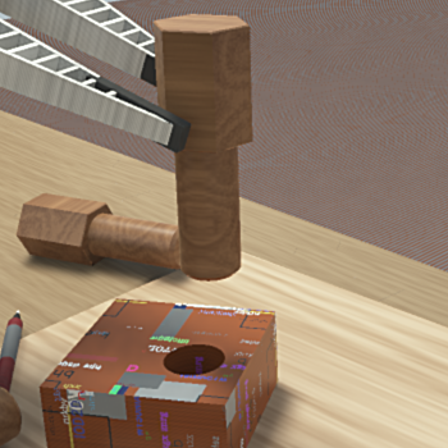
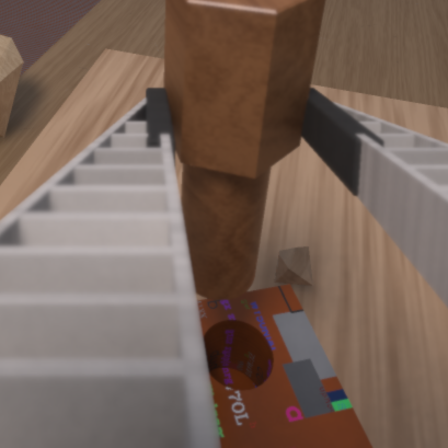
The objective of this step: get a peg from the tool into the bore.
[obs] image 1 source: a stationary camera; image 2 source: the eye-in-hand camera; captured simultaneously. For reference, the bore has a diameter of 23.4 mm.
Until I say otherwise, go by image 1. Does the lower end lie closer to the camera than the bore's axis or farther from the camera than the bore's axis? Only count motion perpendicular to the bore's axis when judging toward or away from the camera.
Farther
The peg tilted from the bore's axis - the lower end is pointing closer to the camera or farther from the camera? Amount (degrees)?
1 degree closer
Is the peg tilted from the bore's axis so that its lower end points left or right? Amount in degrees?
1 degree left
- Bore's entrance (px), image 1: (194, 359)
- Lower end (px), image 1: (211, 270)
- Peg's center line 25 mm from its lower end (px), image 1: (208, 208)
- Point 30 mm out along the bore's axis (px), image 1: (189, 288)
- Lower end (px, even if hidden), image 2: (215, 271)
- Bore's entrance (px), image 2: (236, 353)
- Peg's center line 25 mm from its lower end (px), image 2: (221, 209)
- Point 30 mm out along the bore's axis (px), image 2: (247, 292)
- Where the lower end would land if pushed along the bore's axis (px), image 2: (207, 340)
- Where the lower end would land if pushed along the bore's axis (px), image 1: (216, 350)
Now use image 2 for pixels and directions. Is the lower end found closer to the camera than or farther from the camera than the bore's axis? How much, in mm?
1.9 mm farther
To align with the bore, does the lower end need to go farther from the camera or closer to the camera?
Closer
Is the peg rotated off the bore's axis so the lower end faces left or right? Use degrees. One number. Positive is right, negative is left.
1
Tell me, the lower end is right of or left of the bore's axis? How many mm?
9.8 mm left
